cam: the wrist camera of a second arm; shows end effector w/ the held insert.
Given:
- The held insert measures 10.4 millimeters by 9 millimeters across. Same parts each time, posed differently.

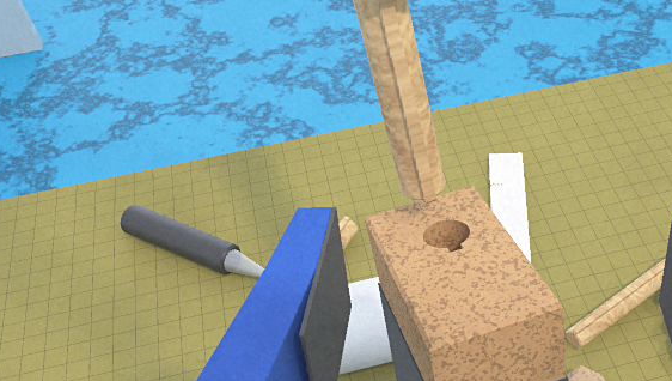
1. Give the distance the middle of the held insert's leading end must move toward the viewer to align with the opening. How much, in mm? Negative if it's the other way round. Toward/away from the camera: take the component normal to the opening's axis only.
+6.8
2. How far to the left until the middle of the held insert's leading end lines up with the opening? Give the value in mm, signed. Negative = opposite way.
-3.0
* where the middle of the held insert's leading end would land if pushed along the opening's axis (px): (428, 216)

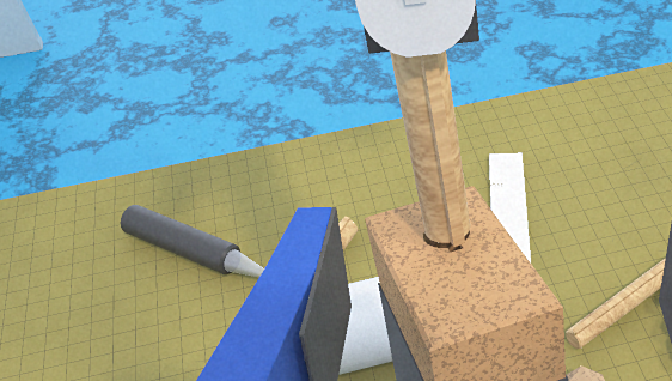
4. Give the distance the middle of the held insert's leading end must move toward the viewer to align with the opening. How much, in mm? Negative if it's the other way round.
-1.4
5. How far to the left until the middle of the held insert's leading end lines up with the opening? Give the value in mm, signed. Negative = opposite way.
+0.4
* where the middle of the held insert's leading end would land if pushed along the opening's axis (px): (449, 237)

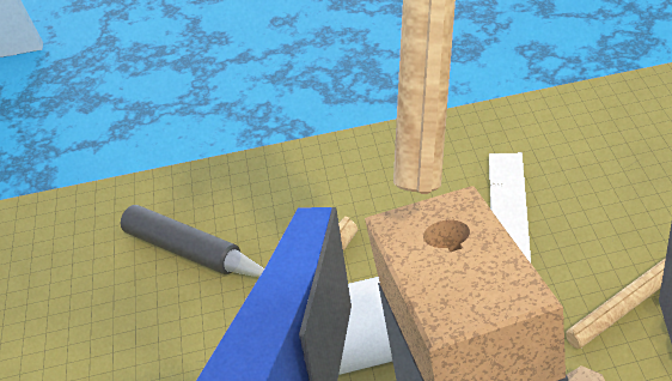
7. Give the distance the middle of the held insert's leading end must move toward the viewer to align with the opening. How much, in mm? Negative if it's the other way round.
-1.0
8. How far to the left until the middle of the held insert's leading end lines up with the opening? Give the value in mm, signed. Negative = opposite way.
-4.1
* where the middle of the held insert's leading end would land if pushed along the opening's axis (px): (426, 240)

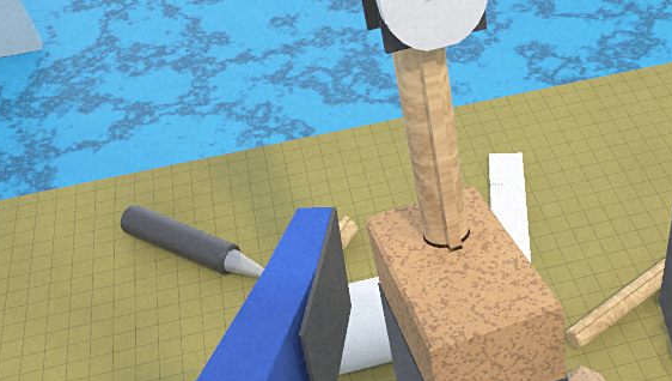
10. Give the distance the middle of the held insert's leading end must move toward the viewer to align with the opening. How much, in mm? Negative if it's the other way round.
0.0
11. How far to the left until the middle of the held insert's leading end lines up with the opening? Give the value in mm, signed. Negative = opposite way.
0.0
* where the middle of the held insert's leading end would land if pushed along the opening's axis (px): (446, 233)

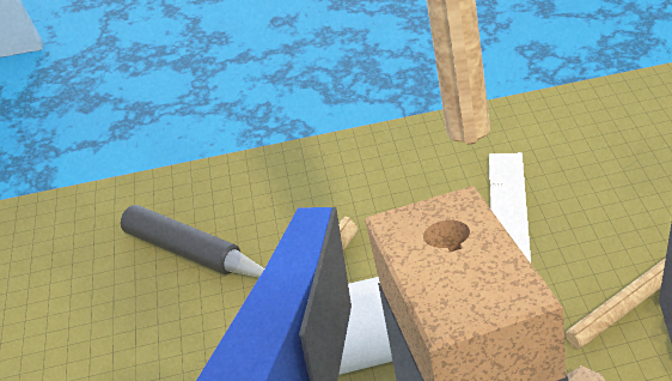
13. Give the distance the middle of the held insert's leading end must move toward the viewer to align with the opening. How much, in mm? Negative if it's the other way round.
+15.9
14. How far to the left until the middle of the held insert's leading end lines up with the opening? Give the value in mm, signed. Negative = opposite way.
+7.1
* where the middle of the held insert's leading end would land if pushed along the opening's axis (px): (474, 185)

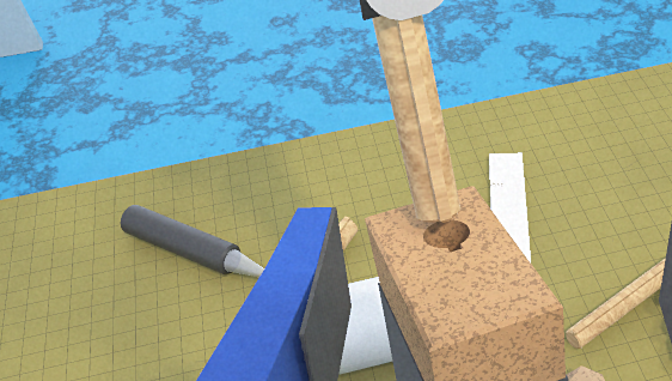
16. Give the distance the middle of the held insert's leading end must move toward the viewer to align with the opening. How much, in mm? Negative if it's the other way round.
+2.2
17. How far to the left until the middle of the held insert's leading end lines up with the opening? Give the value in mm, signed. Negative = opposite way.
-0.9
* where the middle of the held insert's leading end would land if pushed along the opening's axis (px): (441, 228)

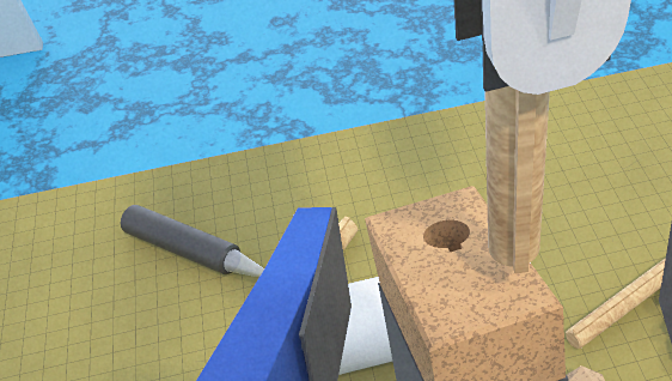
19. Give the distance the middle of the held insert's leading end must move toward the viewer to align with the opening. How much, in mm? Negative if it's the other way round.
-17.5
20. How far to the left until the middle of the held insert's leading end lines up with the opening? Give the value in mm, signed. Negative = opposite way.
+12.1
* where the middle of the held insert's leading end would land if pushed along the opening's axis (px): (516, 282)

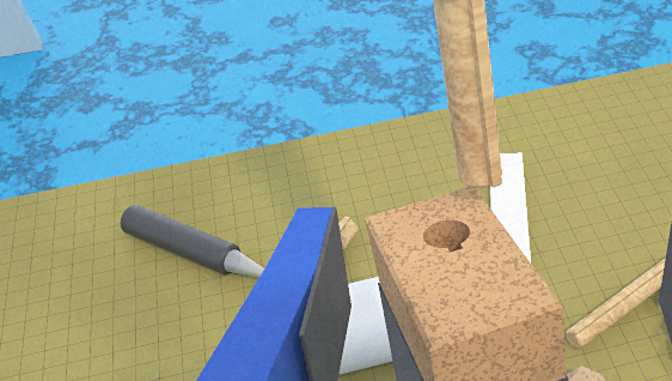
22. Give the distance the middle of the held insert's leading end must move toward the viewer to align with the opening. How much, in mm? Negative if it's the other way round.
+9.9
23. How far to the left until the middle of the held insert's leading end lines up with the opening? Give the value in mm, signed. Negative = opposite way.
+8.3
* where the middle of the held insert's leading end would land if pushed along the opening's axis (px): (483, 200)
